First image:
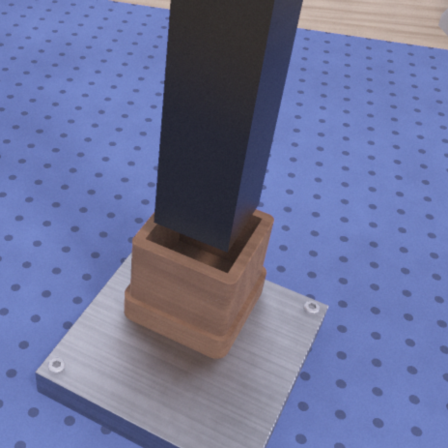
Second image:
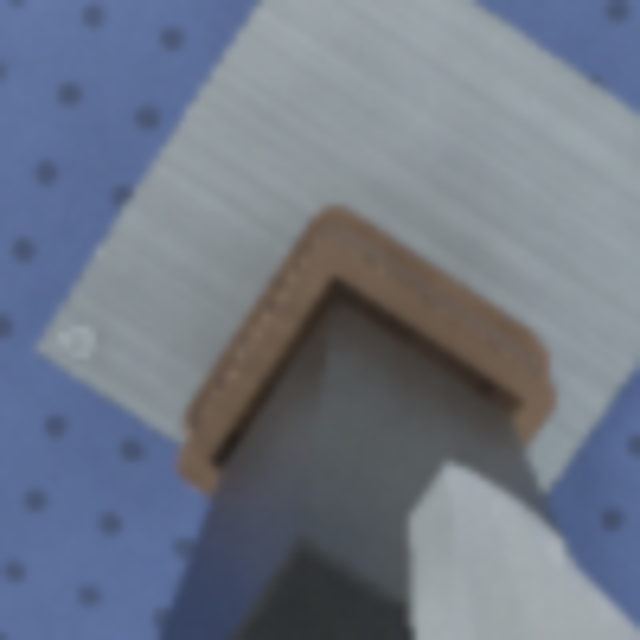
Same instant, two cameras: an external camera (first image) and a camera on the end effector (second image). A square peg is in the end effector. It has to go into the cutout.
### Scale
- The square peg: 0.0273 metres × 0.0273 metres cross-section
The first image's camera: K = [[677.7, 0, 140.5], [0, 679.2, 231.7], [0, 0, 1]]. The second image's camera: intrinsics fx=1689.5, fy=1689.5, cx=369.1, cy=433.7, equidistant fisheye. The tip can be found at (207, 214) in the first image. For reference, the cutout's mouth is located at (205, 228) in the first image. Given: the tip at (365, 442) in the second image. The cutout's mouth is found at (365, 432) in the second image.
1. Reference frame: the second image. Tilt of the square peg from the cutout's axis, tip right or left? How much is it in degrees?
0.0 degrees
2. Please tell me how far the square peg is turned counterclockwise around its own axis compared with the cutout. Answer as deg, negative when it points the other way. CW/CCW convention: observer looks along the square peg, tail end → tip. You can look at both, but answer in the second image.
0.0
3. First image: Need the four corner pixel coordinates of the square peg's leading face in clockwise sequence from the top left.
(189, 180), (256, 206), (226, 252), (155, 223)
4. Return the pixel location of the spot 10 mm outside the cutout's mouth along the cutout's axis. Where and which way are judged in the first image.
(208, 207)
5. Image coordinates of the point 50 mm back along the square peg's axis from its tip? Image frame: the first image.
(225, 89)
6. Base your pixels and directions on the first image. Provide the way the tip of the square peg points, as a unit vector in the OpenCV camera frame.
[-0.04, 0.72, 0.69]
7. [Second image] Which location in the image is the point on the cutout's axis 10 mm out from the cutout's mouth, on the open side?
(365, 447)
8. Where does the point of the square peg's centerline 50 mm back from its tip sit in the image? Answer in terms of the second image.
(364, 544)
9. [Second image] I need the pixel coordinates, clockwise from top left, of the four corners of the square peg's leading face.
(337, 304), (504, 415), (392, 575), (227, 469)
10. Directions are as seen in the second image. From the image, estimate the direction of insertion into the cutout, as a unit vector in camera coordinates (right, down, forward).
[0.00, -0.20, 0.98]
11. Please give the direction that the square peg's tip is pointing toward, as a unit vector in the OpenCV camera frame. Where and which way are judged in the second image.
[0.00, -0.20, 0.98]
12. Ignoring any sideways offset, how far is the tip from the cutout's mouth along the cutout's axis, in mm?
7 mm
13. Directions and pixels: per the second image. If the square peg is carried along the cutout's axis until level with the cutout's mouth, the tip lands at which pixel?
(365, 432)
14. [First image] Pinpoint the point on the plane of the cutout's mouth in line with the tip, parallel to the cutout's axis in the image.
(205, 228)
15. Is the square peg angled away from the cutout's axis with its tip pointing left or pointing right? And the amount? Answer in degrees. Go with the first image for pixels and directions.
0.0 degrees
